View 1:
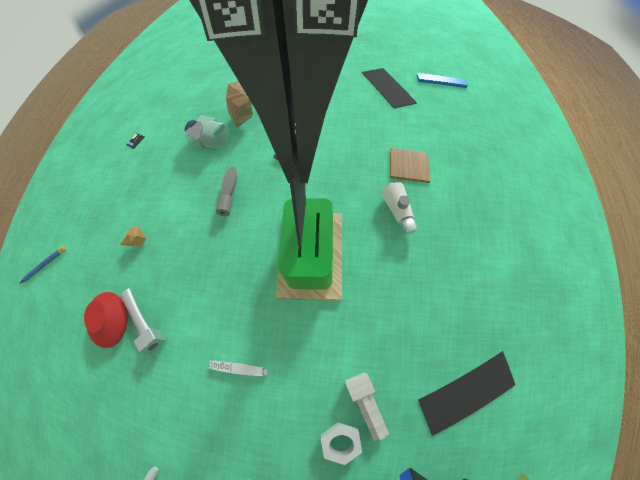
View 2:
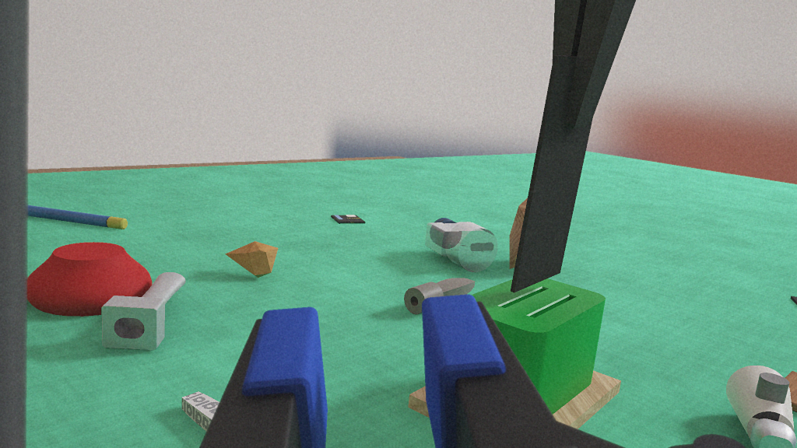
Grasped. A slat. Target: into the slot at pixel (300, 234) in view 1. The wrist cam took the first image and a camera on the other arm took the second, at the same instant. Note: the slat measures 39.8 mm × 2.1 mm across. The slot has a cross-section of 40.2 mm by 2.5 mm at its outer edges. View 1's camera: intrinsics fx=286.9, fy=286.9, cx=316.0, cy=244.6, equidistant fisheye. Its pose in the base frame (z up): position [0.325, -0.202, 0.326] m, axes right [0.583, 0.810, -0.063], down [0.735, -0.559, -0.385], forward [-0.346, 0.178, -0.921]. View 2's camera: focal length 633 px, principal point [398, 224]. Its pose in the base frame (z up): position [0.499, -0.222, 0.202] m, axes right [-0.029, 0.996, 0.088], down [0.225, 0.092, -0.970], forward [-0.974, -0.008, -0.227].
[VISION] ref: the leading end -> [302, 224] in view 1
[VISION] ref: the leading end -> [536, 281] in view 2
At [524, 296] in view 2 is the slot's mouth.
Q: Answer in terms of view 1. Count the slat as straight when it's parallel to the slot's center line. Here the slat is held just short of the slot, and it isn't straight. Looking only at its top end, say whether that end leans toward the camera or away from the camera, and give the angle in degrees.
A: Toward the camera, 4°

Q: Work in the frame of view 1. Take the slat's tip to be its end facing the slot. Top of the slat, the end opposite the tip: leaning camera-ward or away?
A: Camera-ward

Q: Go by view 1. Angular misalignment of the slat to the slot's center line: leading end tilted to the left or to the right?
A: Left

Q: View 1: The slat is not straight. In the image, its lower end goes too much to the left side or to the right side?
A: left

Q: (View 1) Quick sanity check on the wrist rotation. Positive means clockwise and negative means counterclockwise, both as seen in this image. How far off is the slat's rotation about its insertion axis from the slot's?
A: 3°

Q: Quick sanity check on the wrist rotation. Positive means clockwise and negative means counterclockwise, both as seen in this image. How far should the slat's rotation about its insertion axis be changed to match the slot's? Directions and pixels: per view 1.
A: -3°

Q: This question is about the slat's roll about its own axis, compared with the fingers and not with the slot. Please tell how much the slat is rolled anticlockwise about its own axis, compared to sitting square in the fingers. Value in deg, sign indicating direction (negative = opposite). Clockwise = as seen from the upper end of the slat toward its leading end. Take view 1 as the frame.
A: -2

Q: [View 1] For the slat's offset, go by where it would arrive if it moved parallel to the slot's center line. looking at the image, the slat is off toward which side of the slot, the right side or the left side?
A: the right side

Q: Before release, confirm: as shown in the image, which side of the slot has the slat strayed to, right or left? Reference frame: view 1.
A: Right

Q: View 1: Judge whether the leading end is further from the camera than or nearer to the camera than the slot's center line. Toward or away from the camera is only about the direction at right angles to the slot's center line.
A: Further

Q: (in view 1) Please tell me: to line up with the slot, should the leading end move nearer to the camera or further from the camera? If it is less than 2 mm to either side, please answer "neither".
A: Nearer
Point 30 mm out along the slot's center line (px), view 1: [295, 217]
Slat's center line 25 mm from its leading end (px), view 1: [301, 211]
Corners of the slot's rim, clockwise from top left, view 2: [499, 305], [542, 286], [547, 288], [504, 307]
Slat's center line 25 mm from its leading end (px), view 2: [546, 229]
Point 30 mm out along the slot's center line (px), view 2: [533, 231]
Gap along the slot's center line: 6.3 mm
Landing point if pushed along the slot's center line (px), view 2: [534, 295]
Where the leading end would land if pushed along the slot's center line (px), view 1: [303, 228]

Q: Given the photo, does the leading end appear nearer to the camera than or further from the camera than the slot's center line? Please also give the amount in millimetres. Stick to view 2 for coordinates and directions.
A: 4.5 mm further

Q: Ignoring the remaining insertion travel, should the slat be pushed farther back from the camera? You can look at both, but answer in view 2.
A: No.
